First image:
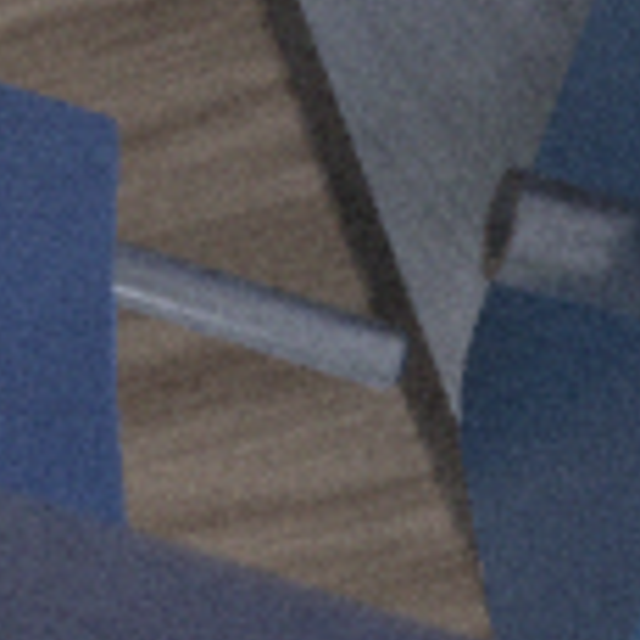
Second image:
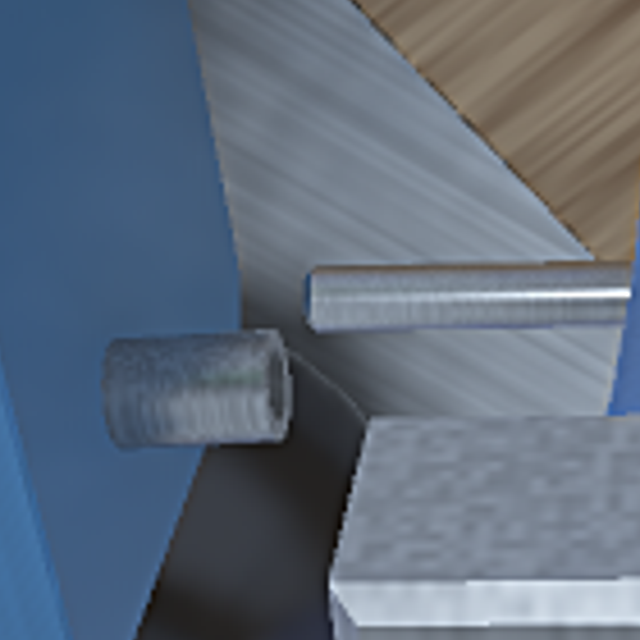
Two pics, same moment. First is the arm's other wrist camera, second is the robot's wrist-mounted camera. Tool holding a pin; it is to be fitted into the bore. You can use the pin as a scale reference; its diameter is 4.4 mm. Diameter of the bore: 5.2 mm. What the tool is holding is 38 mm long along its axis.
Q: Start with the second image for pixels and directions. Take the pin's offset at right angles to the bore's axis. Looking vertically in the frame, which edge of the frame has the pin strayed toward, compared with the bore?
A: The top edge

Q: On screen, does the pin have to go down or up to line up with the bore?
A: Down

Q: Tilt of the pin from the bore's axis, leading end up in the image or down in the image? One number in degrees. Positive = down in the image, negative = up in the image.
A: -2

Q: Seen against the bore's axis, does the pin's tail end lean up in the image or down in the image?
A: Down

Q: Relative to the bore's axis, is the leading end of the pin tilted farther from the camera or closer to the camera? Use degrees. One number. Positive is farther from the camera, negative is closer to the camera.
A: -2

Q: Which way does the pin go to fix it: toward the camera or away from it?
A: Away from the camera, 9.1 mm.

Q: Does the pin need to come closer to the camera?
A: No.
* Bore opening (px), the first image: [500, 223]
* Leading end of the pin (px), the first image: [400, 361]
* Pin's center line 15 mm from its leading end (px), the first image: [191, 294]
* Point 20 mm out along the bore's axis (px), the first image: [219, 149]
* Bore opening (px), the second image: [277, 385]
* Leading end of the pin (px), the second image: [308, 298]
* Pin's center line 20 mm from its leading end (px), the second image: [606, 293]
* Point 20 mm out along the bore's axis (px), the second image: [557, 368]
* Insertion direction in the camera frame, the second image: [-1.00, 0.06, 0.05]
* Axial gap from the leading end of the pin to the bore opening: 4.6 mm
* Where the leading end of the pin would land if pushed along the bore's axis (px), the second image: [240, 303]
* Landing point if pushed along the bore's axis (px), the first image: [466, 378]

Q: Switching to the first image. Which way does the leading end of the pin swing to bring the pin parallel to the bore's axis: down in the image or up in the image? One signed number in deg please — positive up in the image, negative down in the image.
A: 3

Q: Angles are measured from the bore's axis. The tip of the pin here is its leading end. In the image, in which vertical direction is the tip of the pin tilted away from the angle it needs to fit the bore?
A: Down
